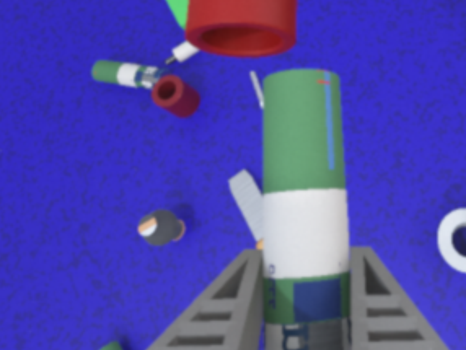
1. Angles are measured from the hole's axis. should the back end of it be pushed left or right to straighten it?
left
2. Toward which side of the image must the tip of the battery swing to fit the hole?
Right
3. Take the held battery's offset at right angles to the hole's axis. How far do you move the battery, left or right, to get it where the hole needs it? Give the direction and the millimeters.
14.8 mm left
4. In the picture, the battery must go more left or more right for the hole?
More left
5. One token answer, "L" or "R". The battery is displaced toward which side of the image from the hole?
R
